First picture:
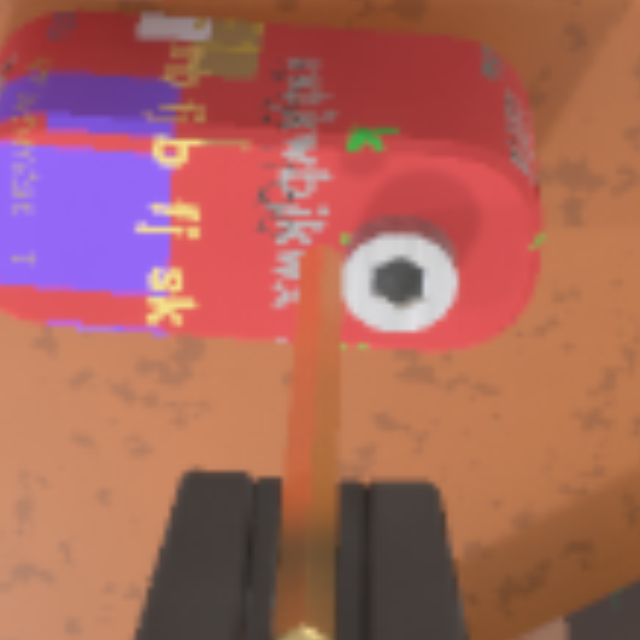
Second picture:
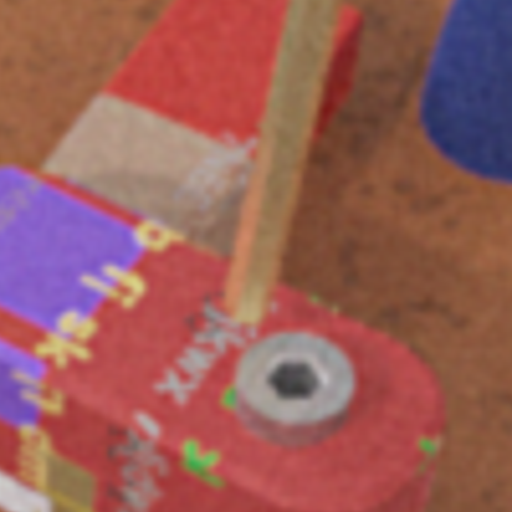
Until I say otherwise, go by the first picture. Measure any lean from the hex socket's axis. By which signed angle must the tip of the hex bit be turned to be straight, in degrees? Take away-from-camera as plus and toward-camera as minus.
-9°
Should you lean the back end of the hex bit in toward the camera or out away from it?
away
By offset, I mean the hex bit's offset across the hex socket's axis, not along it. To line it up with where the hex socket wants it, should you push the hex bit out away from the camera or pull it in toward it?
Push out
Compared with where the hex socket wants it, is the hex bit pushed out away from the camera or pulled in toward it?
Pulled in
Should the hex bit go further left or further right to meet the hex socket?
right
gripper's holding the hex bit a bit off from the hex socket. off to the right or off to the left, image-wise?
to the left
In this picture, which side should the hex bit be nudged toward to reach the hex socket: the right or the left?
It should be nudged toward the right.
